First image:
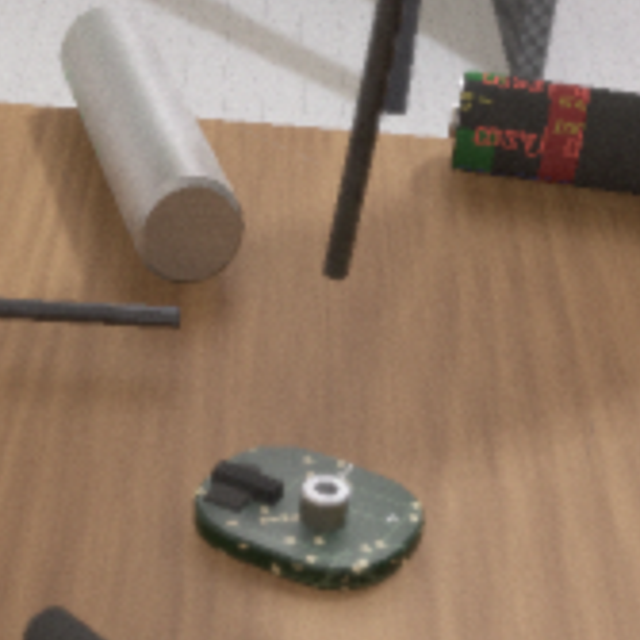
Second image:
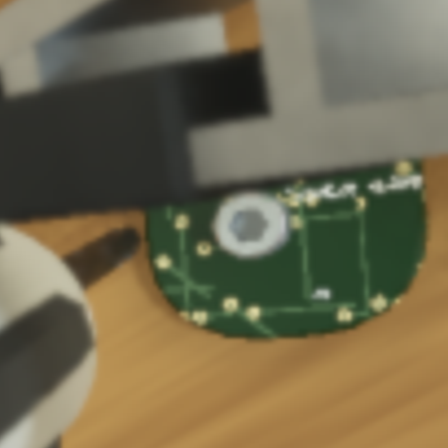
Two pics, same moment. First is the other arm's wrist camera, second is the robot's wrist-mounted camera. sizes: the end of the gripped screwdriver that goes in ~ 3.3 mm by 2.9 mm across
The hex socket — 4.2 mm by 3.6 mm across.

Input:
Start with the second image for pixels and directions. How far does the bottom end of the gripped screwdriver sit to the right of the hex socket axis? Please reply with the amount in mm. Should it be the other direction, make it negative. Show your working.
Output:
Tip at (125, 241), hex socket at (248, 225)
Gap along the axis ≈ 33.9 mm
Pushed straight in, it lands at (198, 232)
Its miss has a component of 50.1 px to the left
Scale that way ≈ 10.04 px/mm
Offset = 50.1 / 10.04 = 5.0 mm
Final answer: -5.0

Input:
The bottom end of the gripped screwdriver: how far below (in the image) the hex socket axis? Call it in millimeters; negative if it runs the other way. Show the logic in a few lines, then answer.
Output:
Tip at (125, 241), hex socket at (248, 225)
Gap along the axis ≈ 33.9 mm
Pushed straight in, it lands at (198, 232)
Its miss has a component of 7.3 px toward the bottom of the picture
Scale that way ≈ 9.04 px/mm
Offset = 7.3 / 9.04 = 0.8 mm
Final answer: 0.8

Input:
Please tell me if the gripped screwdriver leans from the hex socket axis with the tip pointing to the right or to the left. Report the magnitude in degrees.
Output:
Left, 6 degrees

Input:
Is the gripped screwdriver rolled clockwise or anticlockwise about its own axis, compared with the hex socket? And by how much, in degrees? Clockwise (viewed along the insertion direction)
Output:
Unclear from this view: somewhere between 1 degree clockwise and 33 degrees anticlockwise. I'd look again from closer, or from another side.

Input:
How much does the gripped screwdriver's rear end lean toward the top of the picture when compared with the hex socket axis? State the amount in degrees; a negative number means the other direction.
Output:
-2

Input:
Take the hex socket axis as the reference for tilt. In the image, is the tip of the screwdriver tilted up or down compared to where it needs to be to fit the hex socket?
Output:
up

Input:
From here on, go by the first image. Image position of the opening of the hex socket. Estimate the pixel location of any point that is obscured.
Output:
(326, 488)

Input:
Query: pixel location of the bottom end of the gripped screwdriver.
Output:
(334, 276)

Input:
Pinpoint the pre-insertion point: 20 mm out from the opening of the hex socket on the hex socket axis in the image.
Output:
(340, 360)

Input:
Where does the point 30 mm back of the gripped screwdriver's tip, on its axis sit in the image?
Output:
(386, 24)

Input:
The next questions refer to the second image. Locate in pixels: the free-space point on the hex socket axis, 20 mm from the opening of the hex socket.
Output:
(211, 230)

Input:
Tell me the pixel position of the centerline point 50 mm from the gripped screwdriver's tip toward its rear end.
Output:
(45, 291)

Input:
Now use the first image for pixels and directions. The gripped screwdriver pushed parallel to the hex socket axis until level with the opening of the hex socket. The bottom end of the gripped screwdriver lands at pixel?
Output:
(310, 505)

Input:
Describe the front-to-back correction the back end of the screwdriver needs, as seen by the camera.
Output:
Leaning toward the camera

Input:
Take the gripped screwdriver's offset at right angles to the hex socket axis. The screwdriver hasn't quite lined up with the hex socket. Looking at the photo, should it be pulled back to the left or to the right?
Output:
It should be pulled back to the right.

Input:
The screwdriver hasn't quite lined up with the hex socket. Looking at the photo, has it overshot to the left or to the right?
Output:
It has overshot to the left.

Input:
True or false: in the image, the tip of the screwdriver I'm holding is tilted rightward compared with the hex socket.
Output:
False

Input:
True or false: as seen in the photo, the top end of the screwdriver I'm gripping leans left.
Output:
False
